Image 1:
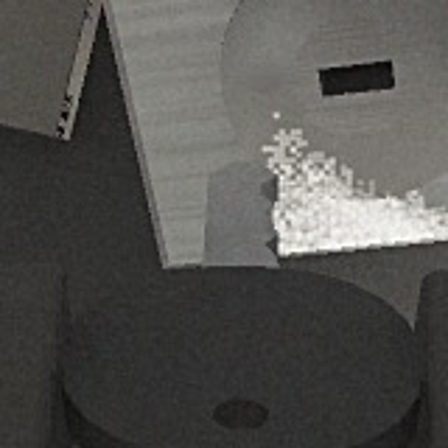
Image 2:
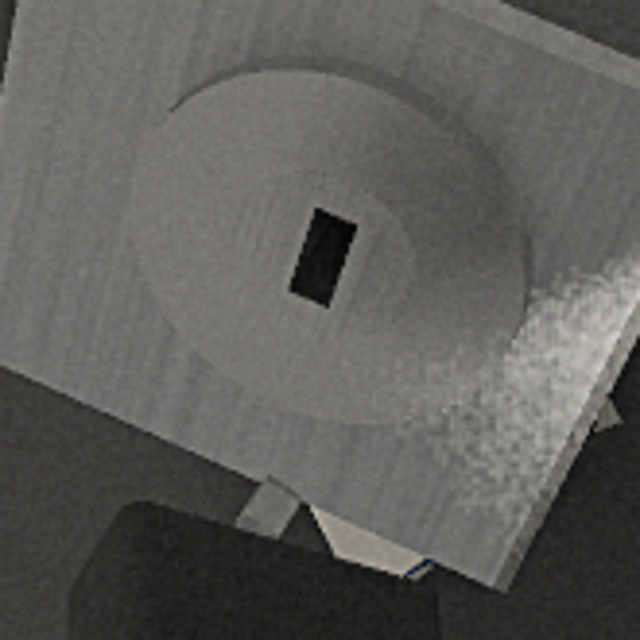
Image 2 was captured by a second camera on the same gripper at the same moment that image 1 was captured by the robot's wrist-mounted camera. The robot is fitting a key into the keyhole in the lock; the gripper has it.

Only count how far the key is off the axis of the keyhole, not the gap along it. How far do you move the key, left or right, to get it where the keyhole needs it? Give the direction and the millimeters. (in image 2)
5 mm left

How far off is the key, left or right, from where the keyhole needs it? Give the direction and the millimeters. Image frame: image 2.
5 mm right

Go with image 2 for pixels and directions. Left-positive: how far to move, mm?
5 mm

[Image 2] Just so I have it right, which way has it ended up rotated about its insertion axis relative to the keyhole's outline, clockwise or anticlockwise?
Clockwise

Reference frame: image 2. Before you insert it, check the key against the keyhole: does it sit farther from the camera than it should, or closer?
Farther

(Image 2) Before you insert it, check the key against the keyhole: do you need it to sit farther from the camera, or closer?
Closer
